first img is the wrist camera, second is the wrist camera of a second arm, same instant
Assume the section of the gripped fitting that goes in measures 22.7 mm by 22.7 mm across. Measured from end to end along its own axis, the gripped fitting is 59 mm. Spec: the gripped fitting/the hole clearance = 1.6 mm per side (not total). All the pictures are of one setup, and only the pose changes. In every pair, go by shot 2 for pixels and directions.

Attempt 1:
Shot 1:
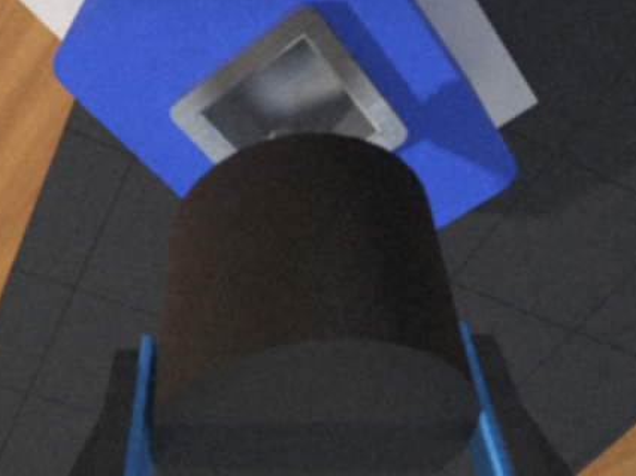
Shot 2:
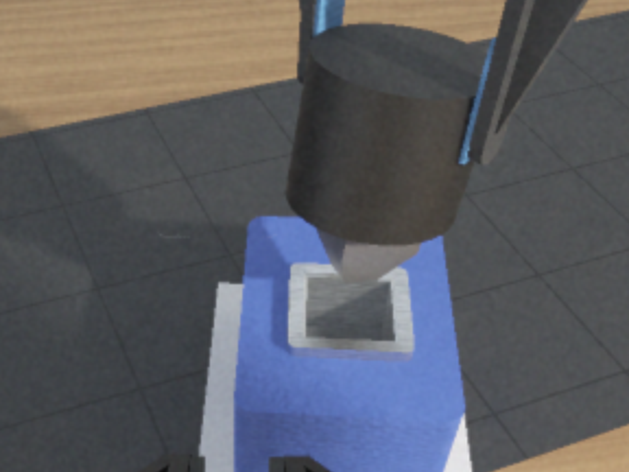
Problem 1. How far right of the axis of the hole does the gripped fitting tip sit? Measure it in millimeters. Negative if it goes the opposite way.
-0.4
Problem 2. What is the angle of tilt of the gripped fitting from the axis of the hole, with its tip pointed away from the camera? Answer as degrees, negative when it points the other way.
-7
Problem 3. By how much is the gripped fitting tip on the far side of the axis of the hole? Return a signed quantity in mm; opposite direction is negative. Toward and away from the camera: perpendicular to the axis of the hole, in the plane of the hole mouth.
-0.8
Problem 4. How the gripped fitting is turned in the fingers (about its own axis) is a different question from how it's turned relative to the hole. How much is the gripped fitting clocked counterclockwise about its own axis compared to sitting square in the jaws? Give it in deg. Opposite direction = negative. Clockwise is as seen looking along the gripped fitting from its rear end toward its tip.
-31
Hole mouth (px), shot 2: [349, 305]

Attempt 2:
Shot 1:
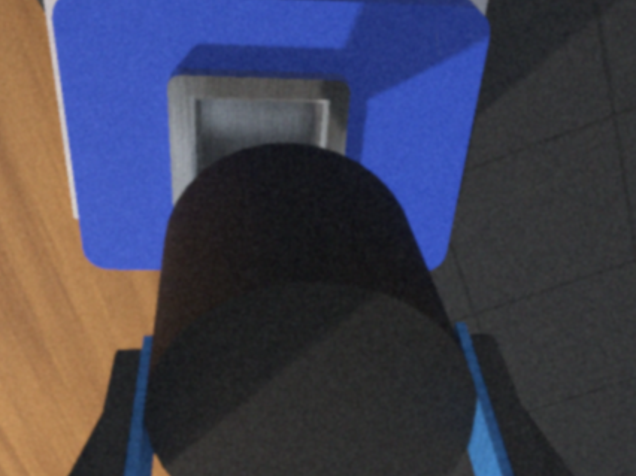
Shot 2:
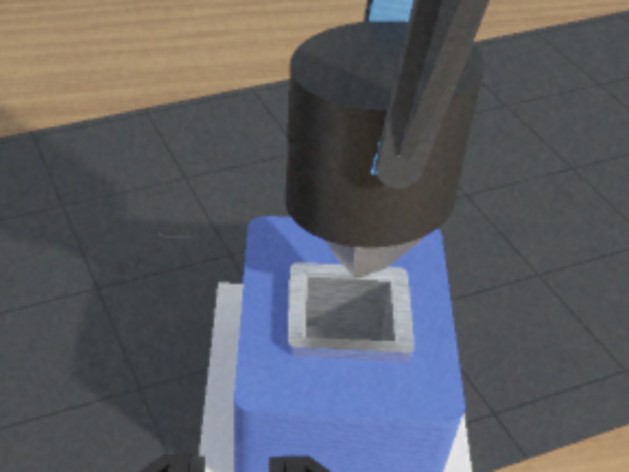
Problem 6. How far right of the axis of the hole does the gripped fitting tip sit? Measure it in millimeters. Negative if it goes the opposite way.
1.5
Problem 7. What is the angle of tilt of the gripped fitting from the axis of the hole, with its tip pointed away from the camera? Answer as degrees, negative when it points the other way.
-2
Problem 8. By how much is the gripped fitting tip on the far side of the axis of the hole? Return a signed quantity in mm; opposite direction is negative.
5.1
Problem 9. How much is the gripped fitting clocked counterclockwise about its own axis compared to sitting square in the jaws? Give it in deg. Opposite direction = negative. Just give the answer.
27
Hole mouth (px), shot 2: [349, 305]

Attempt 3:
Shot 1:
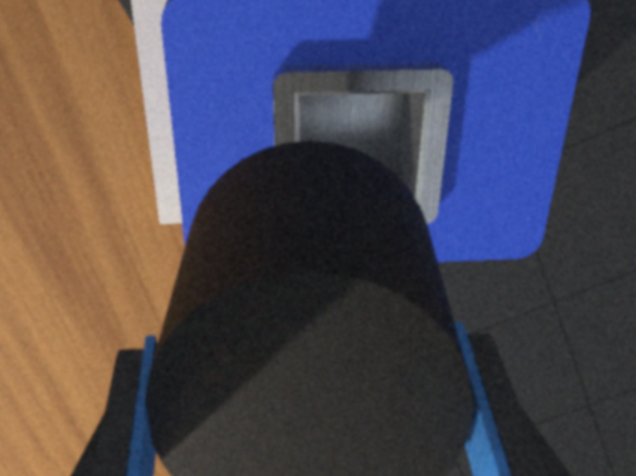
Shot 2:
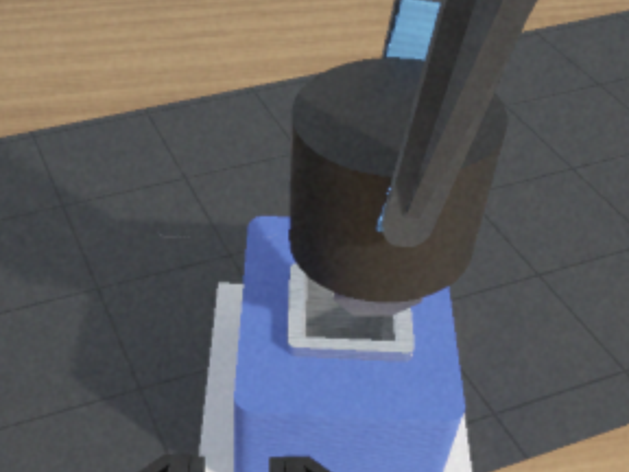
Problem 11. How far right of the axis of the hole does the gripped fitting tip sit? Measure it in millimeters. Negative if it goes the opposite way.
5.9
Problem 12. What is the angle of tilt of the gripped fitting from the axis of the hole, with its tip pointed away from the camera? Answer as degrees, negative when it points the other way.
4
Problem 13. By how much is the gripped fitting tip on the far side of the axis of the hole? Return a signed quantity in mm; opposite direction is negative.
-11.0
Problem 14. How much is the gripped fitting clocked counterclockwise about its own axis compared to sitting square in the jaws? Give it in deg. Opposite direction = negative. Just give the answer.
0
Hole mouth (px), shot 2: [349, 305]

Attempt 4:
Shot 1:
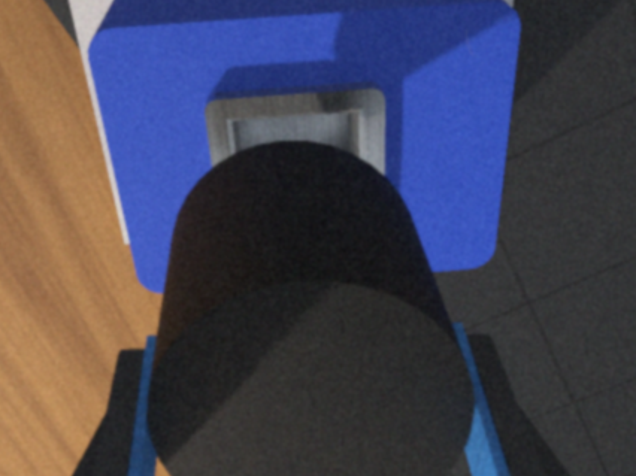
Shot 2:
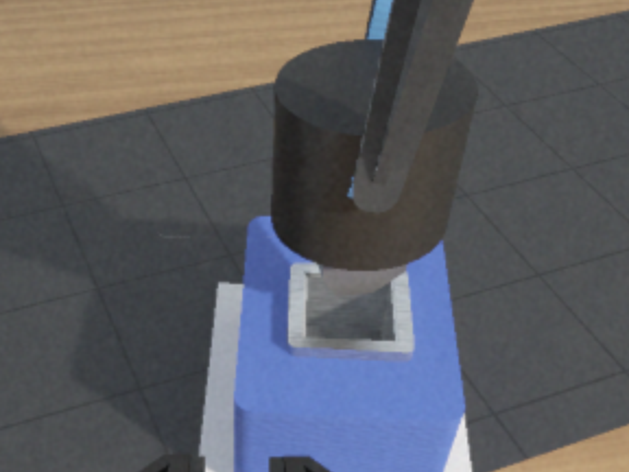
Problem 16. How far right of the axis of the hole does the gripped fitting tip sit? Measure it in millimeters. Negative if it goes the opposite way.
-0.8
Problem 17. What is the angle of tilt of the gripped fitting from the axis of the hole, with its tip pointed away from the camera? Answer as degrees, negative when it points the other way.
0
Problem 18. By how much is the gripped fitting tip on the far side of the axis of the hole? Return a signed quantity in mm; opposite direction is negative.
-2.6
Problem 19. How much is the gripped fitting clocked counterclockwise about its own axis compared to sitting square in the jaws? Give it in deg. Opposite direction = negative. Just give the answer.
15
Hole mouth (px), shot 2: [349, 305]

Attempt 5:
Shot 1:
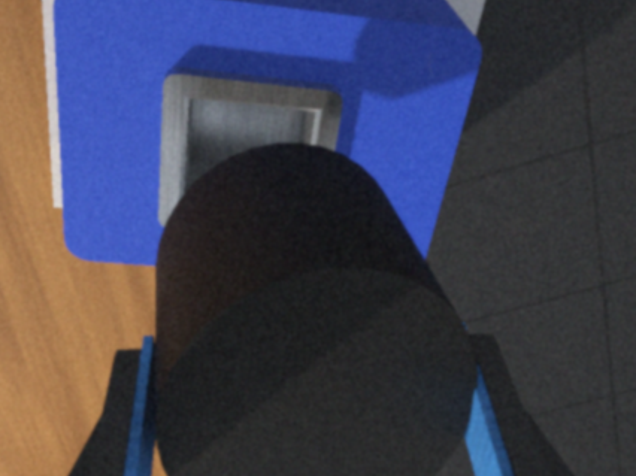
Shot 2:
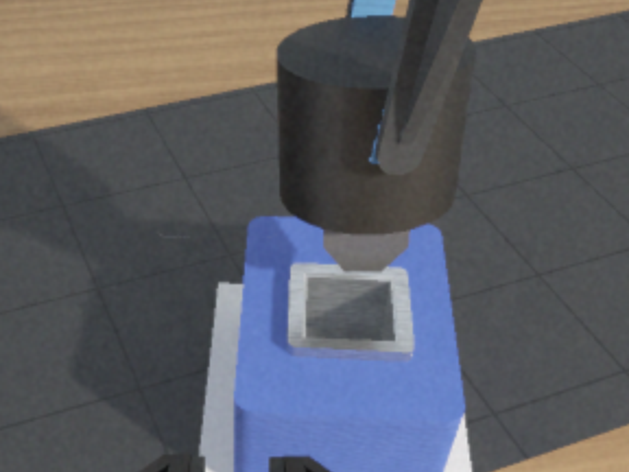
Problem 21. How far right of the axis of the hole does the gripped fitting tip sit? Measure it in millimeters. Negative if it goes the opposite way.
1.7
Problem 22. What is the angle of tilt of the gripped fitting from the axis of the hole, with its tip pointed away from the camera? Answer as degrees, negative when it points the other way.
-5
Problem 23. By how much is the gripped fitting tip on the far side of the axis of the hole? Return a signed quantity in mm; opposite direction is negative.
3.9
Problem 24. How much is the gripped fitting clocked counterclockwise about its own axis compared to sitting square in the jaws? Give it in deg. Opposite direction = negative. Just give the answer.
-9
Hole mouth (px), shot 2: [349, 305]

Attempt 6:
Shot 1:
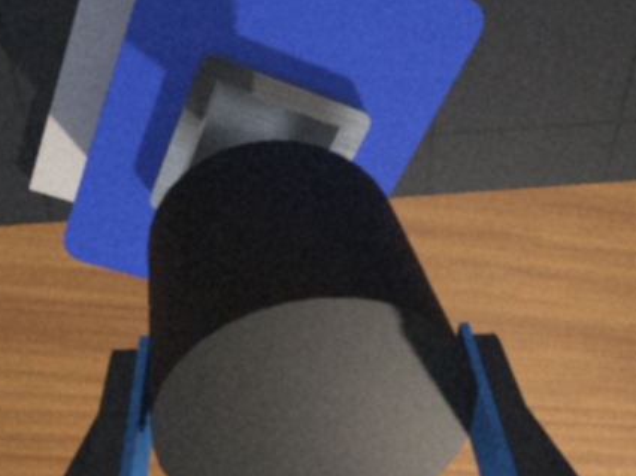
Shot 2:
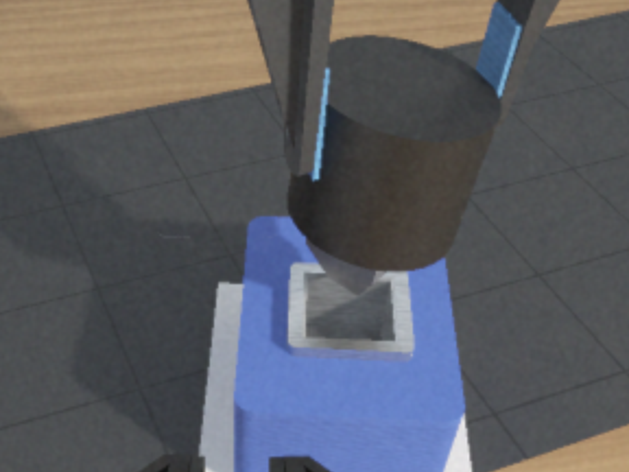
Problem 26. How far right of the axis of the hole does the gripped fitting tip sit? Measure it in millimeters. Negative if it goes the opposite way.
-0.1
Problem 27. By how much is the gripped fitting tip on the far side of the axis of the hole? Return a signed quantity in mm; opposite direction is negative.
0.2
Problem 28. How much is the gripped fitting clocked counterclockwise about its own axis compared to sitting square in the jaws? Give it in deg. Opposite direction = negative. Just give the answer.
29
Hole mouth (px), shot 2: [349, 305]
